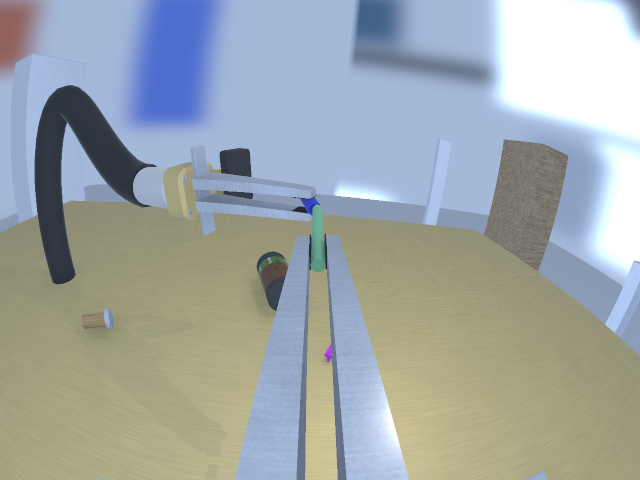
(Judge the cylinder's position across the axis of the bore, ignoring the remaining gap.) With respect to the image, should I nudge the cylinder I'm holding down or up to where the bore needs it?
down

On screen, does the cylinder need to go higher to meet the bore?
No

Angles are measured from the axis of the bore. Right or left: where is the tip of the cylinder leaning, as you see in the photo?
right
